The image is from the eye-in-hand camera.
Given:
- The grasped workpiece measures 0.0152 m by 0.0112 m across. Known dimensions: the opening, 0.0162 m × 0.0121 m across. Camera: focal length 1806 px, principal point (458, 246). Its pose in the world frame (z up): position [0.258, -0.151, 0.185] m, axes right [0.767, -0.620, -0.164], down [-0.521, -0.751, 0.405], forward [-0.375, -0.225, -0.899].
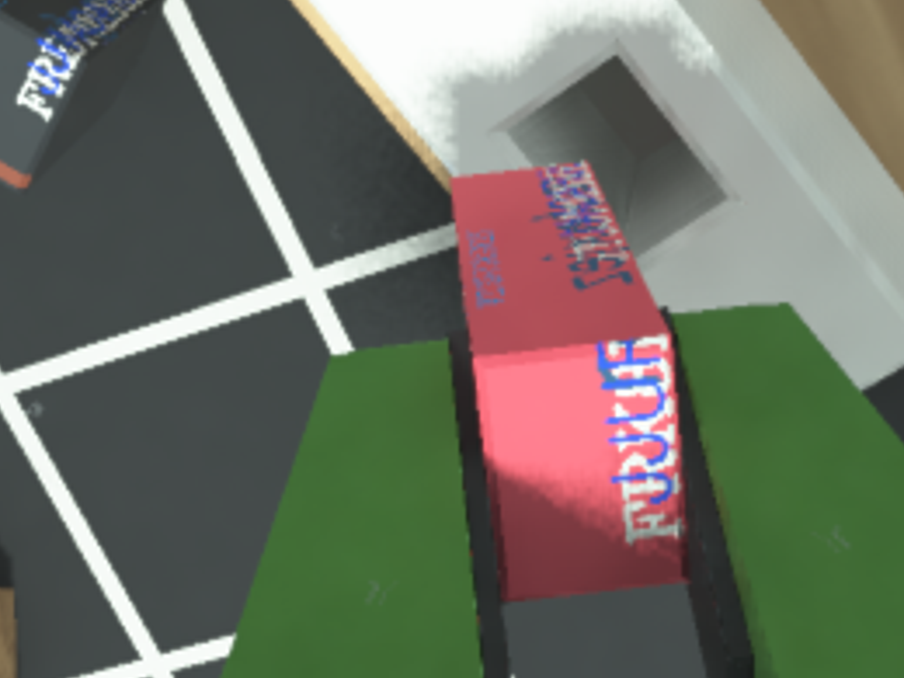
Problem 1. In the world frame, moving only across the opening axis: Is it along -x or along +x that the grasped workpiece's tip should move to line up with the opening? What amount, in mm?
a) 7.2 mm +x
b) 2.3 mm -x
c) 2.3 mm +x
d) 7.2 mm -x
a
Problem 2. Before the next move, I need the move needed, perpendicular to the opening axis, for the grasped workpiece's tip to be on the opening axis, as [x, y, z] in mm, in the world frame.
[7.2, -0.9, 0.0]
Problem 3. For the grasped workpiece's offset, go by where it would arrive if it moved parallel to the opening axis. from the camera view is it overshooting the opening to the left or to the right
to the left
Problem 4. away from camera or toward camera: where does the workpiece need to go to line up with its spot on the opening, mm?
toward camera, 5.1 mm
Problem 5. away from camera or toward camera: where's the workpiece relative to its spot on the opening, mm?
away from camera, 5.1 mm
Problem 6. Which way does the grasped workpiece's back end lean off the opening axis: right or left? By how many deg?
9° right
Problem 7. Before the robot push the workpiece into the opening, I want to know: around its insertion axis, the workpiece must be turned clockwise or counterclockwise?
Counterclockwise
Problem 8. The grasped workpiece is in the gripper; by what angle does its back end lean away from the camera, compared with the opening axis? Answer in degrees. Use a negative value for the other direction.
-12
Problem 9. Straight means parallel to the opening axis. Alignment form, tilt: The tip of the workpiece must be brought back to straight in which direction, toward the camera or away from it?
The tip must be brought back 12° toward the camera.
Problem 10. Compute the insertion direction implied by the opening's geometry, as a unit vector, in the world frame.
[0.00, 0.00, -1.00]
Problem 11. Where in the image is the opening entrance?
(615, 169)
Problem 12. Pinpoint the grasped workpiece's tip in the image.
(527, 258)
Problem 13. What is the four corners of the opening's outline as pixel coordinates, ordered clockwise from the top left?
(503, 136), (615, 57), (728, 203), (615, 276)
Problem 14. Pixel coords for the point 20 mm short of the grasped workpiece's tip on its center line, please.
(547, 332)
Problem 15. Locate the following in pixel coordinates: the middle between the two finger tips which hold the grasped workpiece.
(561, 370)
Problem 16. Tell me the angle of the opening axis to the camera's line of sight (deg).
22
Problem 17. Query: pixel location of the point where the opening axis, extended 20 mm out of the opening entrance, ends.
(592, 266)
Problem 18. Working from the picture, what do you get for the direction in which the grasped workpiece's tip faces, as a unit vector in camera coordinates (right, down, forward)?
[-0.03, -0.26, 0.97]
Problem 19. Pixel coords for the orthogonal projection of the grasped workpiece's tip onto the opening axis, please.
(603, 220)
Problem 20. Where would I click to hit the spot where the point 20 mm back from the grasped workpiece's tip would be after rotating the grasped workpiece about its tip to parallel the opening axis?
(491, 372)
